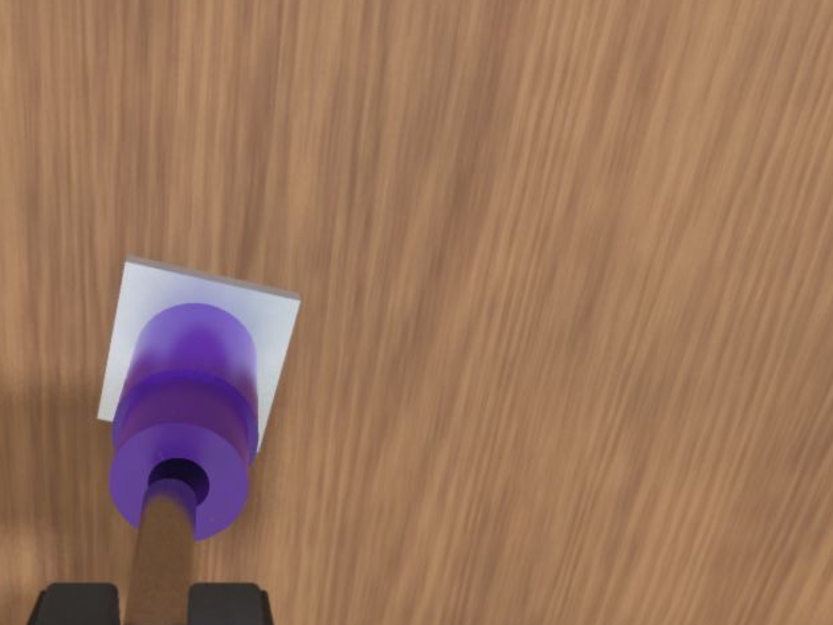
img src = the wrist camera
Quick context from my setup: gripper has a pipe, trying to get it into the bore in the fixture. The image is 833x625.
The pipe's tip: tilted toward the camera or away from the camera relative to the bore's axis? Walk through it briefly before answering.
If it were straight, the pipe would be seen about 33° from end-on
It's seen about 31° from end-on
Its tail end leans 33 - 31 = 2° toward the camera, so its tip points away from the camera
=> away
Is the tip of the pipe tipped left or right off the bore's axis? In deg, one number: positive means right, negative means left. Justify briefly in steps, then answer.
Tip at (169, 502)
30 mm back along its center line: (158, 610)
If it were straight, that would be at (153, 614)
The difference has a component of 4.3 px right
At about 7.04 px/mm, that's 4.3 / 7.04 = 0.6 mm
Its tail end leans asin(0.6 / 30) = 1° that way, so its tip points left
=> -1
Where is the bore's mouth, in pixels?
(178, 484)
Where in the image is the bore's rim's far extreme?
(174, 510)
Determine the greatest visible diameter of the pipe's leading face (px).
54 px
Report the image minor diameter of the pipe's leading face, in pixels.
46 px
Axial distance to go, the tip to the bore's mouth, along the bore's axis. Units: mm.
6.6 mm
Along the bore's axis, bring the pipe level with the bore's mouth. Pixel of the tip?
(172, 482)
